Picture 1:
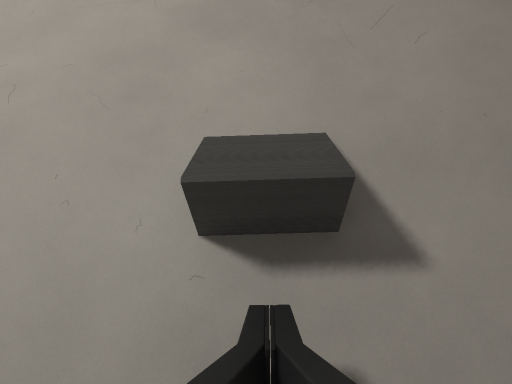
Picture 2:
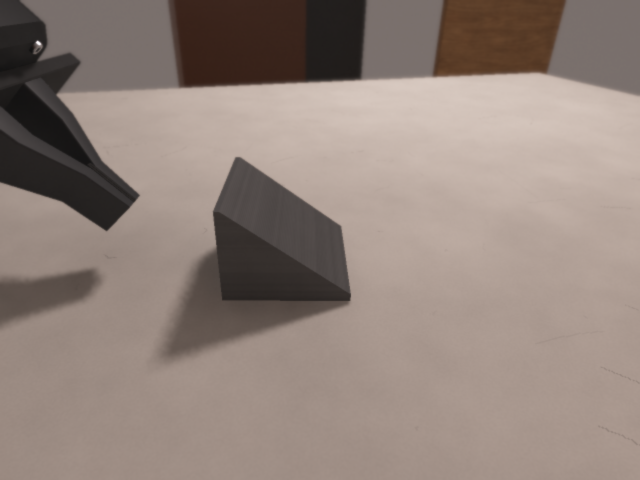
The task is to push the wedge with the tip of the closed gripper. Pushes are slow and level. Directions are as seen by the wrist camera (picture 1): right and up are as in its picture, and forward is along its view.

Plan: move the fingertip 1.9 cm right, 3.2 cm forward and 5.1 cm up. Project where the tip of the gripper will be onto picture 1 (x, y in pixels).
[319, 158]

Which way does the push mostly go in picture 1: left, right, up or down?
up

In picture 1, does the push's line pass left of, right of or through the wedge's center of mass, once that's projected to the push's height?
Right of it

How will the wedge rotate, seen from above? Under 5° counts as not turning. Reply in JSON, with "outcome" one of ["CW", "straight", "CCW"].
{"outcome": "CCW"}

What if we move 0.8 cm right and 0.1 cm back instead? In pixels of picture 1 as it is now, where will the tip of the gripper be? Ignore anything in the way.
[298, 331]

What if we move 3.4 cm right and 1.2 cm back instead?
[406, 347]
